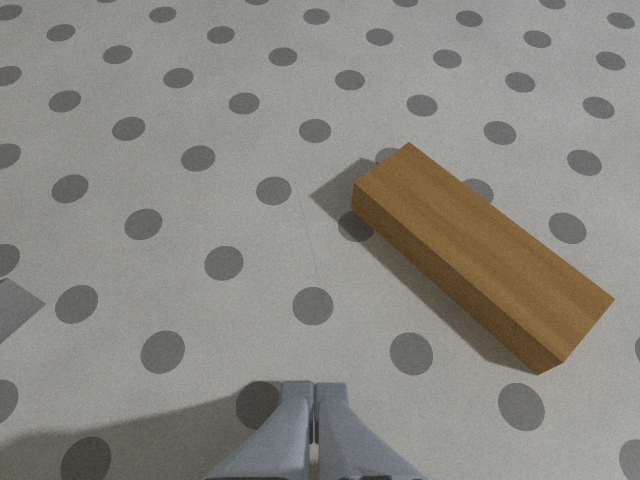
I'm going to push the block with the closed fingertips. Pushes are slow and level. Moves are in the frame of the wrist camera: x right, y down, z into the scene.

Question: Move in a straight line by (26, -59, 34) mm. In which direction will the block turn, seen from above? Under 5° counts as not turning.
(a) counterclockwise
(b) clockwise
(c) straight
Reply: b

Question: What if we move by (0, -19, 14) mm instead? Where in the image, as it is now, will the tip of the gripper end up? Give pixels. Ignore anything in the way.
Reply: (314, 316)
